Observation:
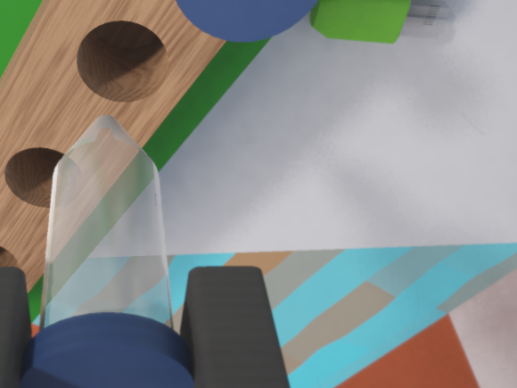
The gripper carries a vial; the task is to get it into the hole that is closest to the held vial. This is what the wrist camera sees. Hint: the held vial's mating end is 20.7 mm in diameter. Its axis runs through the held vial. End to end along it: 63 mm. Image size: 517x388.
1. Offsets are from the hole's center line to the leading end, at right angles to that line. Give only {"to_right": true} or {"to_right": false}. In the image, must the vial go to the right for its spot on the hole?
{"to_right": true}

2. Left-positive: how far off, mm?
1.8 mm

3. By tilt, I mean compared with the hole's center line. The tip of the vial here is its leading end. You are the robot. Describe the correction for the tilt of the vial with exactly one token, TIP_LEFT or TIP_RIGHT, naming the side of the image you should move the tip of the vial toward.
TIP_RIGHT

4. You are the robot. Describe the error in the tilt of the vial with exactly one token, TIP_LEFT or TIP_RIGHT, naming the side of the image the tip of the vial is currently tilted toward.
TIP_LEFT

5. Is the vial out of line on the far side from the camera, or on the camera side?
On the far side from the camera, 4.0 mm.
